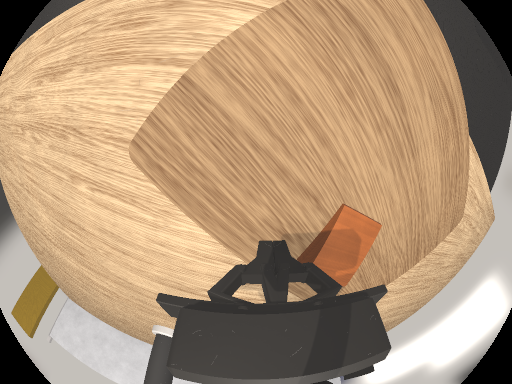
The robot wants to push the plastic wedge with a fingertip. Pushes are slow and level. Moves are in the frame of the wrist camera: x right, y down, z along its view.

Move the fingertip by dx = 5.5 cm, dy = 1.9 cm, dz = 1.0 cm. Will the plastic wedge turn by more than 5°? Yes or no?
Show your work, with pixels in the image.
The push goes from (271, 245) to (333, 259).
In the image, it goes mostly right.
The center of mass is at (338, 254). Projected to the push's height, it's at (340, 259).
The push's line passes through the center of mass.
Pushing right, through the center of mass, slides it with almost no turn.
Answer: No

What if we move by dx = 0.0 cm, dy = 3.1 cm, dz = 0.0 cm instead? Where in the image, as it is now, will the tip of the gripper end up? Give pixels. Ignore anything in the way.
(270, 282)

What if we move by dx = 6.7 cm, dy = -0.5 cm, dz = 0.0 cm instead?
(354, 234)

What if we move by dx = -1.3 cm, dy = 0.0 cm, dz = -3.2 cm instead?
(252, 263)

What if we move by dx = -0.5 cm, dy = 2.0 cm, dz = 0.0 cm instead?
(264, 270)

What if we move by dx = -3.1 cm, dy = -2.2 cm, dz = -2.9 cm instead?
(220, 222)

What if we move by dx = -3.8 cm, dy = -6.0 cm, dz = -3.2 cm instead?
(205, 152)
